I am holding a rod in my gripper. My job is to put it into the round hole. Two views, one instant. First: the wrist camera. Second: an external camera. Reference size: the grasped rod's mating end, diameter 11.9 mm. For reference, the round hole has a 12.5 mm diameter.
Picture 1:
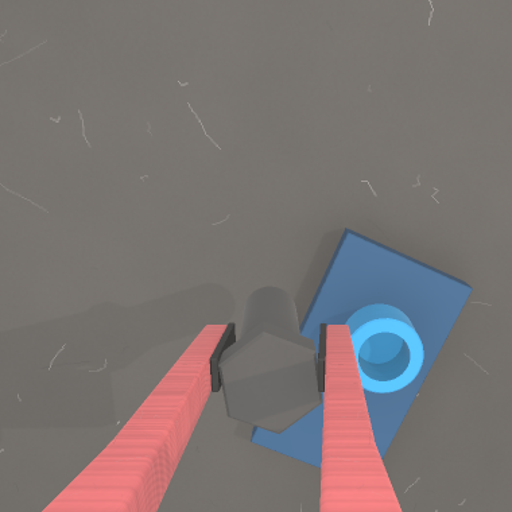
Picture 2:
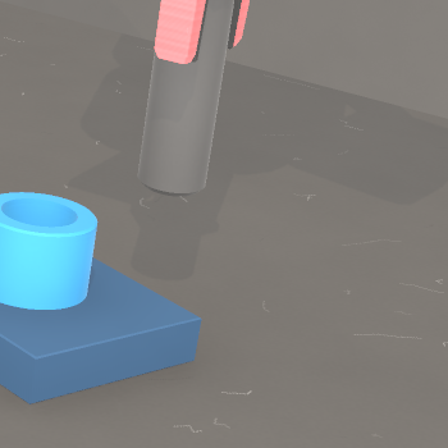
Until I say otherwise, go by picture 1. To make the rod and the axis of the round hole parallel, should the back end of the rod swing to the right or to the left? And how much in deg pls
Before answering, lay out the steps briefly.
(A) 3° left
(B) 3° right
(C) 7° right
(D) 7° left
Tip at (269,310)
30 mm back along its center line: (270,355)
If it were straight, that would be at (262,356)
The difference has a component of 8.7 px to the right
At about 5.47 px/mm, that's 8.7 / 5.47 = 1.6 mm
Its back end leans asin(1.6 / 30) = 3° that way, so its tip points to the left
Answer: A

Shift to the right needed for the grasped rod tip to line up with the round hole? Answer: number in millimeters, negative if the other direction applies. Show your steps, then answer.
Tip at (269,310), round hole at (384,357)
Gap along the axis ≈ 1.0 mm
Pushed straight in, it lands at (270,309)
Its miss has a component of 107.2 px to the left
Scale that way ≈ 4.28 px/mm
Offset = 107.2 / 4.28 = 25.0 mm
Answer: 25.0

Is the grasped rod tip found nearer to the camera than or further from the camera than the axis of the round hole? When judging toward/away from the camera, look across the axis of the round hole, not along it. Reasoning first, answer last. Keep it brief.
Picture 1: tip at (269,310), round hole at (384,357)
Picture 2: tip at (170,185), round hole at (39,212)
Let g be the gap along the axis, d the offset away from picture 1's camera, and s the offset to the right in picture 1
s ≈ -25.1 mm
In picture 1 it looks -18.6 mm out along the axis: 0.37 g + 0.91 d + 0.21 s = -18.6
In picture 2 it looks 7.7 mm out along the axis: 0.94 g + 0.1 d - 0.33 s = 7.7
Solving: g = 1.0 mm, d = -15.0 mm
Answer: Nearer
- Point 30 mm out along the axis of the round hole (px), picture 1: (403,411)
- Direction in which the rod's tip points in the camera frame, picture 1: [-0.11, -0.30, 0.95]
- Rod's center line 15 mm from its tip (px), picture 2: (182,103)
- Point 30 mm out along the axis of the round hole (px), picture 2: (63,31)
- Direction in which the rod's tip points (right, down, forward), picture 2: [-0.13, 0.89, 0.44]
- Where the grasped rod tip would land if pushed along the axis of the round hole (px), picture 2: (169,191)

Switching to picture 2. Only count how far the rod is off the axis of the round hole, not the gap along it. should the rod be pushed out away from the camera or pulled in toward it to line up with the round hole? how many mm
pulled in toward the camera, 20.4 mm

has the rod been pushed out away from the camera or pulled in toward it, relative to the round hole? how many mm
pushed out away from the camera, 20.4 mm

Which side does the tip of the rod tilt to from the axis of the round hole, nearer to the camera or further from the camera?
Further
